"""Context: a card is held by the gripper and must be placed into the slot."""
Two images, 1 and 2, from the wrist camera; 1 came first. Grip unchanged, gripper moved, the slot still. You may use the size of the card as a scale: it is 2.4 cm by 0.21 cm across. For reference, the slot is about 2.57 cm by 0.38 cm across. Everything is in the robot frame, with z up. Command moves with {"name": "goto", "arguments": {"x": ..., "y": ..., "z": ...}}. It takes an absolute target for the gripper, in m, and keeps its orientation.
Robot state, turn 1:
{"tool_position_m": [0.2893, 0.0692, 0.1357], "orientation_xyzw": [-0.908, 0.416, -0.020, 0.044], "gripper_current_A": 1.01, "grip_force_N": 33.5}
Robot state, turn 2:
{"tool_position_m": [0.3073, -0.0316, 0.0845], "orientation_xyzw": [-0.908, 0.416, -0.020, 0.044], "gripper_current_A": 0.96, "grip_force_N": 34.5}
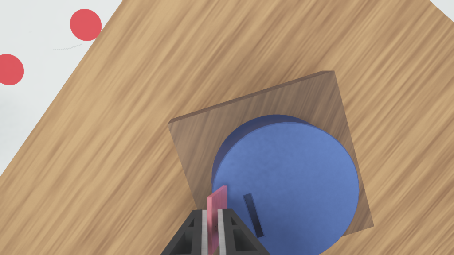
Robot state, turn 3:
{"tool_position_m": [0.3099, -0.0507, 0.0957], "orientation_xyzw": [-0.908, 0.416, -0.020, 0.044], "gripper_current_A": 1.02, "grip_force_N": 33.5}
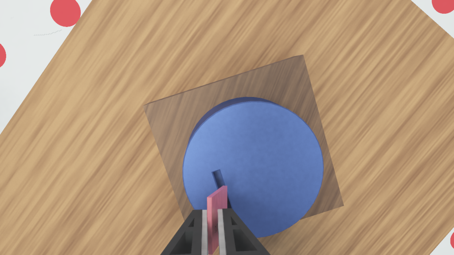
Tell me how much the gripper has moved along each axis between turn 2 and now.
[0.0026, -0.0191, 0.0112]
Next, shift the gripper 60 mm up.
{"name": "goto", "arguments": {"x": 0.3099, "y": -0.0507, "z": 0.1557}}
